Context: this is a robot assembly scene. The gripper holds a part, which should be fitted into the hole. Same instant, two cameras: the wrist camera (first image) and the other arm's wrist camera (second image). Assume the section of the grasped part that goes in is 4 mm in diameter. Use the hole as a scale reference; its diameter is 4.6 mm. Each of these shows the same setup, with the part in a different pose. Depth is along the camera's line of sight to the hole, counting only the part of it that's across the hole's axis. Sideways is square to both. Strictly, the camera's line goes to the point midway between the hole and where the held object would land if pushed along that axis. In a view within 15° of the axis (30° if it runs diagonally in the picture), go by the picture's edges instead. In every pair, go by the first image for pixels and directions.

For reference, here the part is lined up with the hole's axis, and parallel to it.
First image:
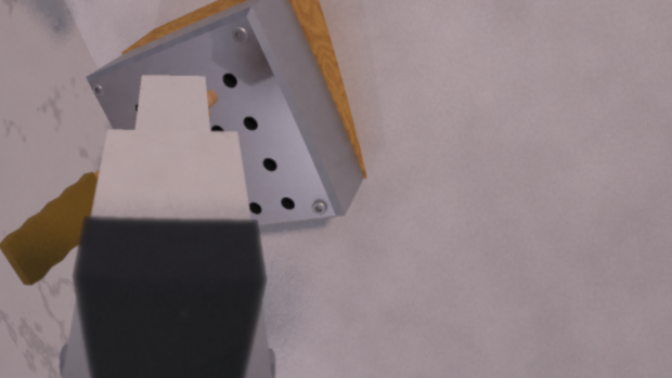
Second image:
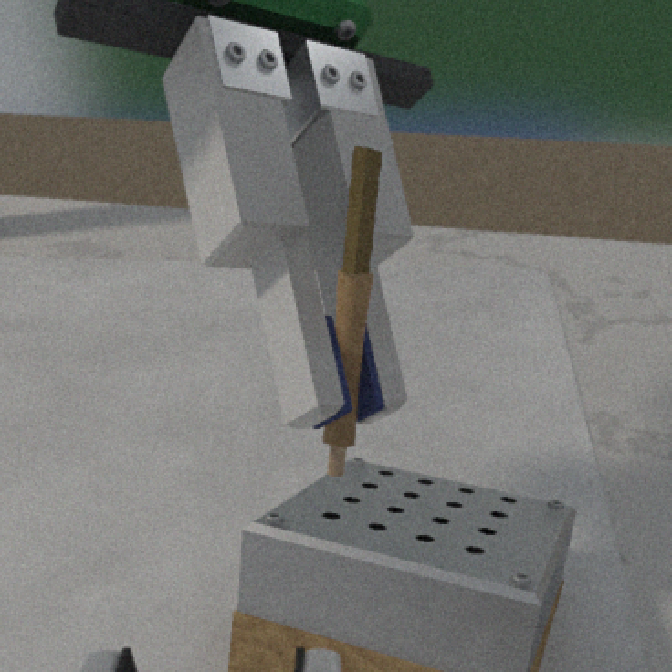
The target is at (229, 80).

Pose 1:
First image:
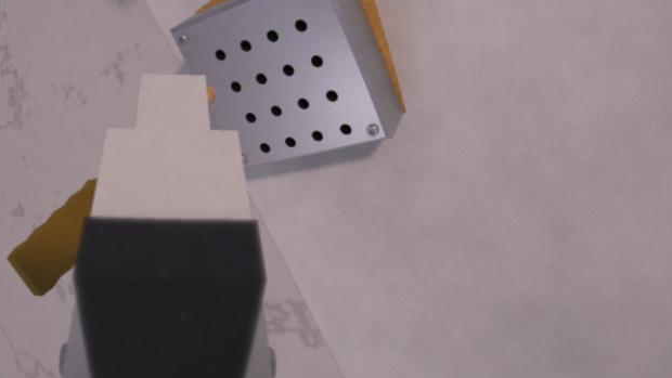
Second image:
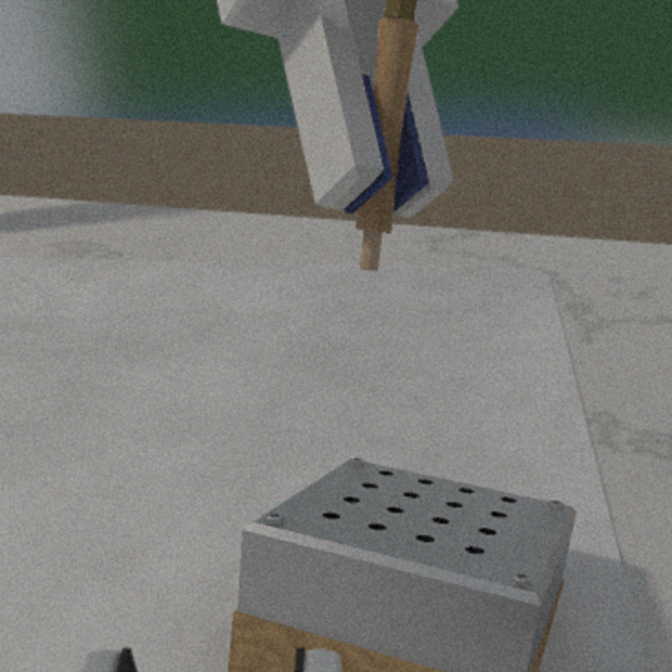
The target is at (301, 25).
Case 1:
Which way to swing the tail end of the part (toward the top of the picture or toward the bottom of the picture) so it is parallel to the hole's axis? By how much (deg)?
up, 2.5°

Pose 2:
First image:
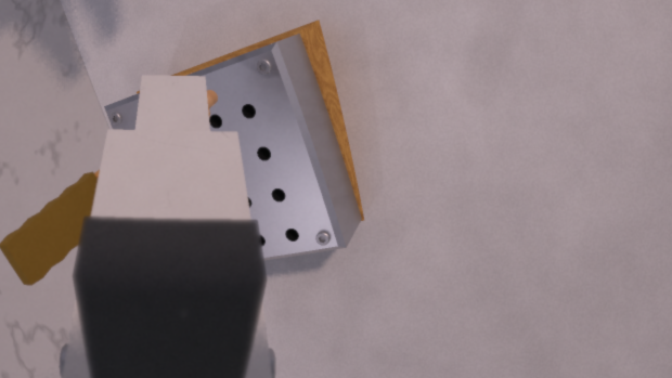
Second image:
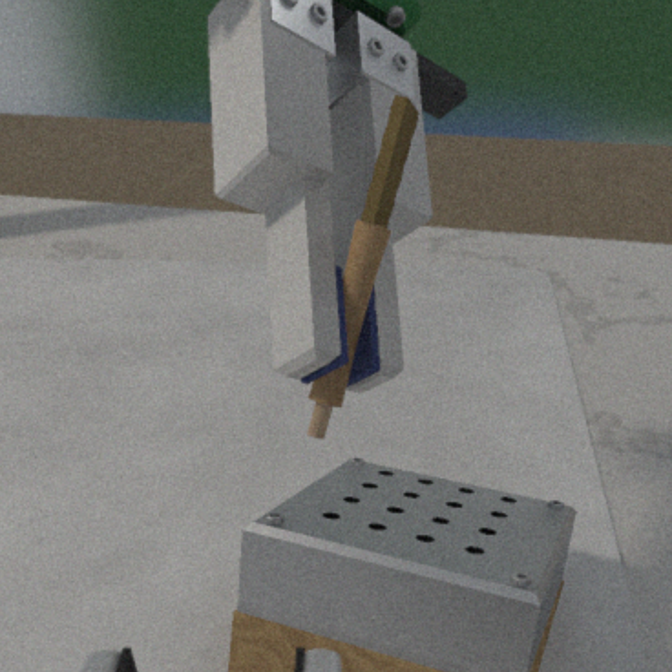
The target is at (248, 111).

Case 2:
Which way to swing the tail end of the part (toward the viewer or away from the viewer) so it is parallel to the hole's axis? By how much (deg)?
toward, 8.5°

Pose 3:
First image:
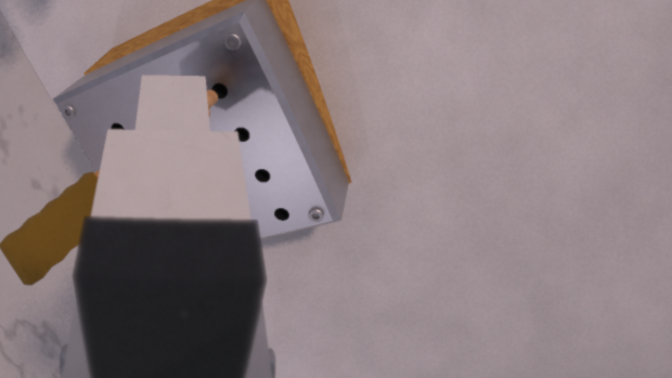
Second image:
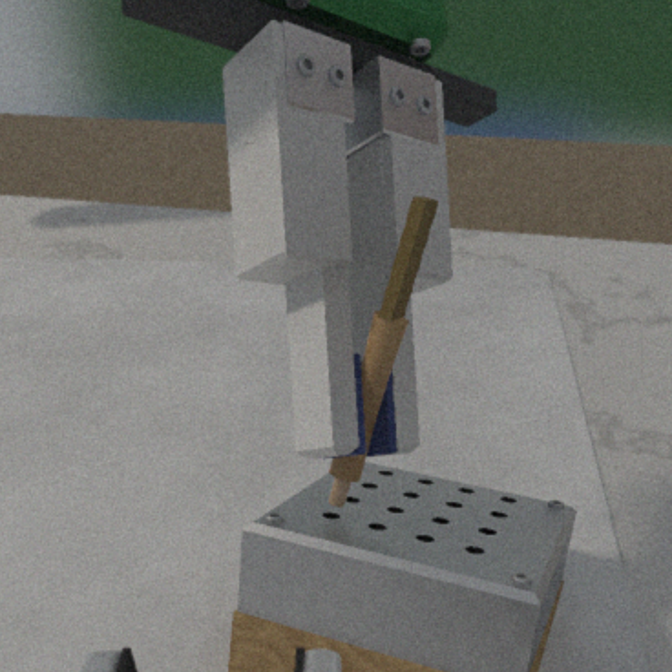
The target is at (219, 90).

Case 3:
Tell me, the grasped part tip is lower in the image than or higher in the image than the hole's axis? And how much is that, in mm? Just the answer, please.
0 mm

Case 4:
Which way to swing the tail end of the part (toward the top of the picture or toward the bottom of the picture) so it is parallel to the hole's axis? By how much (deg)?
up, 3.7°
